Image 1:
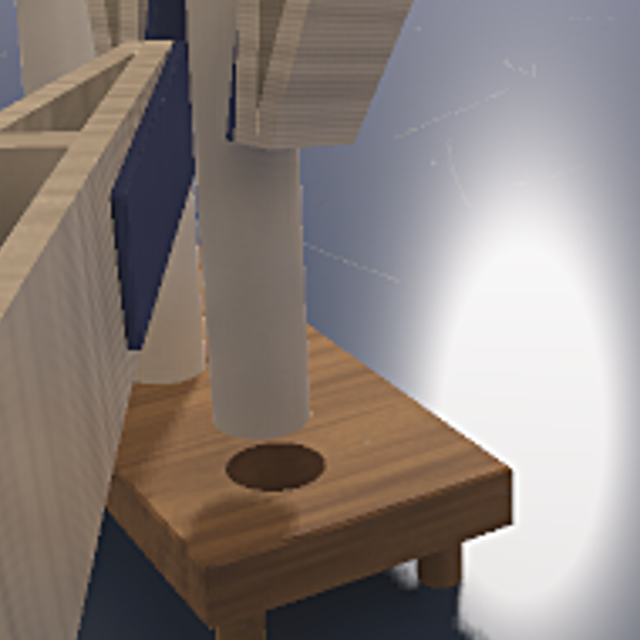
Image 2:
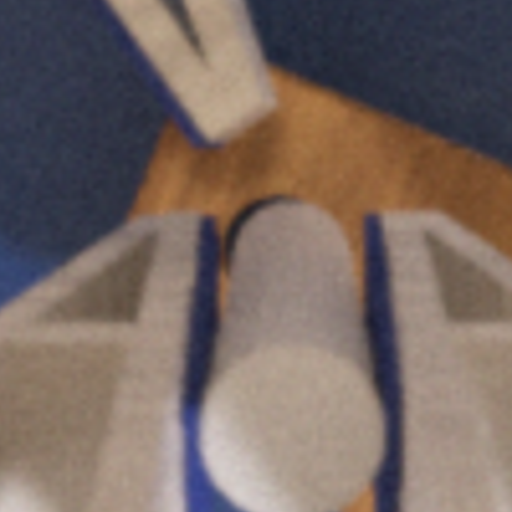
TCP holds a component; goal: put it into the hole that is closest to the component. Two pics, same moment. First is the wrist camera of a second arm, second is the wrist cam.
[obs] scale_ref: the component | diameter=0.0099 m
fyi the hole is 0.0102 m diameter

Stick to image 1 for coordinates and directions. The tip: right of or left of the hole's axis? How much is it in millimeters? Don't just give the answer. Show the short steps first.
Tip at (261, 416), hole at (275, 466)
Gap along the axis ≈ 5.6 mm
Pushed straight in, it lands at (265, 464)
Its miss has a component of 10.6 px left
Scale that way ≈ 9.78 px/mm
Offset = 10.6 / 9.78 = 1.1 mm
=> Left, 1.1 mm
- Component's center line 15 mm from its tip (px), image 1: (253, 278)
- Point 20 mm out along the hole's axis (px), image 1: (265, 285)
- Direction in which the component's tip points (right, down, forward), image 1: [0.01, 0.93, 0.36]
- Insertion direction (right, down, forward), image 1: [0.01, 0.93, 0.36]
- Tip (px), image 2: (291, 259)
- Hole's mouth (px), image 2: (278, 253)
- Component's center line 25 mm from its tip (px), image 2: (292, 314)
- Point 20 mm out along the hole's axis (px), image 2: (277, 293)
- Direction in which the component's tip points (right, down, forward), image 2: [-0.02, -0.26, 0.96]
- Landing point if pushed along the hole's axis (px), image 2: (291, 249)
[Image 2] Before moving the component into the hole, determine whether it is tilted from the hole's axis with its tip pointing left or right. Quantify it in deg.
0 degrees
